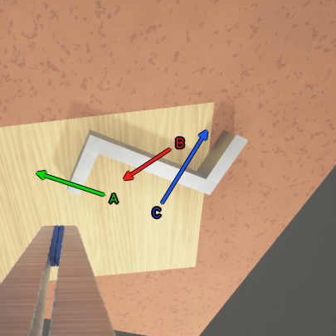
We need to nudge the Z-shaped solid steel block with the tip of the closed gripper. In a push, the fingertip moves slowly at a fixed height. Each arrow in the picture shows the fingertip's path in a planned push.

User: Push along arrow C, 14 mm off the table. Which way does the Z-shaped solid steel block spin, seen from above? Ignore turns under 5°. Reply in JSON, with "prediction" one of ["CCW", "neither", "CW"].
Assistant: {"prediction": "CCW"}
